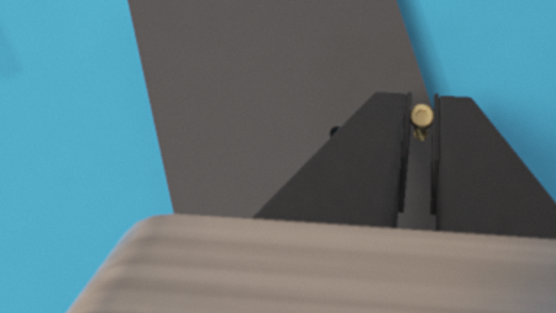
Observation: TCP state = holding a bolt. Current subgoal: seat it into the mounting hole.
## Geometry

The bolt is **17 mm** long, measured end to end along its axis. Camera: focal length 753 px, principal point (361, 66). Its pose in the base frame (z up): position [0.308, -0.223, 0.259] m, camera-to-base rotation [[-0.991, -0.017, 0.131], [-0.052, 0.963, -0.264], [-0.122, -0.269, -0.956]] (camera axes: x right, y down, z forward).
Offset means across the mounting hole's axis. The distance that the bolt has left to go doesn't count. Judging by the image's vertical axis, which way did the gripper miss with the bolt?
Down
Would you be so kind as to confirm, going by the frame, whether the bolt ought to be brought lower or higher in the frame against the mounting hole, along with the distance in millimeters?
Higher, 2 mm
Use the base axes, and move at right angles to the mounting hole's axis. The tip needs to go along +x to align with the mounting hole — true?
yes
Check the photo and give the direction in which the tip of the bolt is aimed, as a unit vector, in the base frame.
[0.06, 0.03, -1.00]
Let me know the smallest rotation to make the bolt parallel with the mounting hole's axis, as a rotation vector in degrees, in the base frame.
[-2, 3, 0]
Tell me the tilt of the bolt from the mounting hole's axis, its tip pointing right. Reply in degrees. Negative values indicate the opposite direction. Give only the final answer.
-3
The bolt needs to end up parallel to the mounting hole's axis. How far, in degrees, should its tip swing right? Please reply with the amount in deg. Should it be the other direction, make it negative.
+3
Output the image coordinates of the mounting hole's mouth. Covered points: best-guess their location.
(336, 133)
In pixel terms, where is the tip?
(421, 134)
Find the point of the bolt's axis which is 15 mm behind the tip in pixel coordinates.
(421, 118)
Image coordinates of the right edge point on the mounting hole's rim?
(344, 133)
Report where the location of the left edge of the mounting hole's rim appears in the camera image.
(329, 133)
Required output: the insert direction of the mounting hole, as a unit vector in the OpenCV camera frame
[0.12, 0.27, 0.96]
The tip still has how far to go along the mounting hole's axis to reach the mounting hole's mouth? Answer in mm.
Unclear when looking along the axis: about 0 to 11 mm. A look from the side would help.
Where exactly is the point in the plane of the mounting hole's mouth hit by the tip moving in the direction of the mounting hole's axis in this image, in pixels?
(422, 139)
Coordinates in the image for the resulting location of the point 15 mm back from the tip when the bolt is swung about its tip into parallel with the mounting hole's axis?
(417, 120)
